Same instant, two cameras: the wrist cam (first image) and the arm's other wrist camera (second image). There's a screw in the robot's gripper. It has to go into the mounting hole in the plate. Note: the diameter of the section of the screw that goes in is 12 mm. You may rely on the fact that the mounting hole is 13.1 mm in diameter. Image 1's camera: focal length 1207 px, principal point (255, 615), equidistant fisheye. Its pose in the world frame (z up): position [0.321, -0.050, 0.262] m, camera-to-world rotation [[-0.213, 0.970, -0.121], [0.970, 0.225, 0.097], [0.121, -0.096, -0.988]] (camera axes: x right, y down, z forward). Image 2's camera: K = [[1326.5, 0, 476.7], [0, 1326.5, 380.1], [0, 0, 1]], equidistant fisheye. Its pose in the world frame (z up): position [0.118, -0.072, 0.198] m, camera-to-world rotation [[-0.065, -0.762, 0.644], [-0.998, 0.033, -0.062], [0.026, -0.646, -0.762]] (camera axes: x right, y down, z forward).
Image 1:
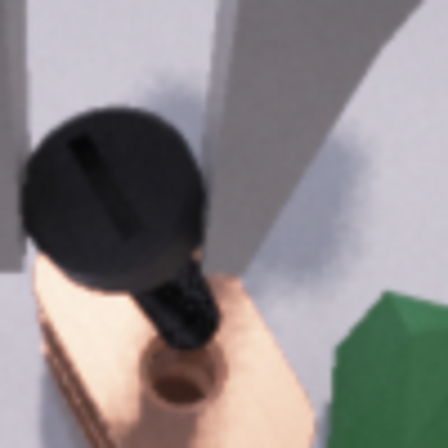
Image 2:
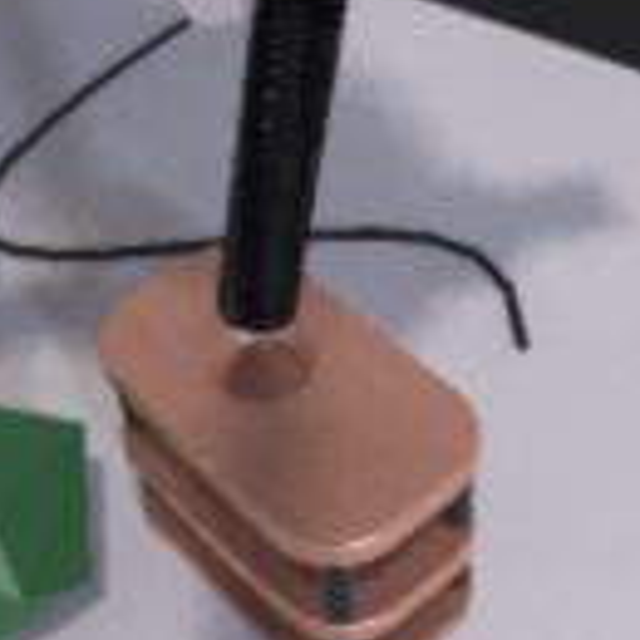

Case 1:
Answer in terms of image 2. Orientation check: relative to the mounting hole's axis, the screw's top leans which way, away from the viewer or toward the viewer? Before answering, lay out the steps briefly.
If it were straight, the screw would be seen about 44° from end-on
It's seen about 51° from end-on
Its top leans 51 - 44 = 7° away from the viewer, so its tip points toward the viewer
So: away
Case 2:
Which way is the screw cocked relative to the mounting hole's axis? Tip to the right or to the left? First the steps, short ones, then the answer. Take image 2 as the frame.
Tip at (256, 309)
30 mm back along its center line: (281, 130)
If it were straight, that would be at (234, 147)
The difference has a component of 49.0 px to the right
At about 7.81 px/mm, that's 49.0 / 7.81 = 6.3 mm
Its top leans asin(6.3 / 30) = 12° that way, so its tip points to the left
So: left
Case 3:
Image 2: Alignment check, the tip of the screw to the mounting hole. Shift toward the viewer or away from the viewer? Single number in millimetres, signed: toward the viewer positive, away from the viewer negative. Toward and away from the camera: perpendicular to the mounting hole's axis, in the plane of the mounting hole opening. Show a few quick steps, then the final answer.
Image 2: tip at (256, 309), mounting hole at (261, 361)
Image 1: tip at (188, 320), mounting hole at (183, 369)
Let g be the gap along the axis, d the offset away from image 2's camera, and s the offset to the right in image 2
s ≈ 0.3 mm
In image 2 it looks 7.4 mm out along the axis: 0.66 g + 0.75 d = 7.4
In image 1 it looks 8.8 mm out along the axis: 0.3 g - 0.95 d - 0.12 s = 8.8
Solving: g = 16.0 mm, d = -4.2 mm
So: -4.2
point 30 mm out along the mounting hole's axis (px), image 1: (194, 315)
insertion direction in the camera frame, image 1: [-0.12, 0.10, 0.99]
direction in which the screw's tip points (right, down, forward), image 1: [0.10, 0.00, 1.00]
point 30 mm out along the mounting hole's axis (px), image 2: (241, 217)
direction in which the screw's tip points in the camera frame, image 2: [-0.21, 0.74, 0.64]
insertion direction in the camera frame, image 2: [-0.03, 0.65, 0.76]
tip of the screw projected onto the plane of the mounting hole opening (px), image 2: (266, 381)
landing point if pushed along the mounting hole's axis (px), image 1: (183, 348)
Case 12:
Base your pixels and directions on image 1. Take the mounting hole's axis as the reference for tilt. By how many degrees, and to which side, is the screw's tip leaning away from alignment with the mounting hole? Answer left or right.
11 degrees, right
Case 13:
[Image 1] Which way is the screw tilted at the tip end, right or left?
Right
